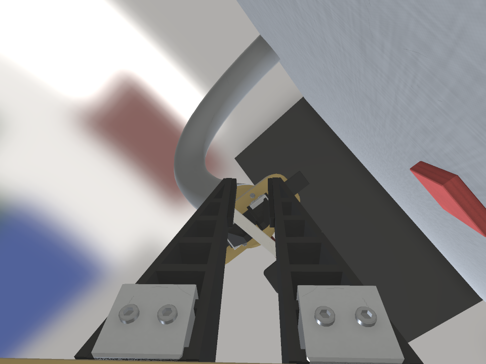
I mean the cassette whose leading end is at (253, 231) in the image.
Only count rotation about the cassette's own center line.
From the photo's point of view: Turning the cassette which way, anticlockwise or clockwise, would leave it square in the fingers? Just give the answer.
Clockwise
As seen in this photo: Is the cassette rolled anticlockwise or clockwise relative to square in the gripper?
Anticlockwise
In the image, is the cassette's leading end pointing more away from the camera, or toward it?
Toward
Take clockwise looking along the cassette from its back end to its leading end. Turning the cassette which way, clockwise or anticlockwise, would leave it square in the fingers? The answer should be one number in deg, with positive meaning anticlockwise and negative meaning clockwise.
13
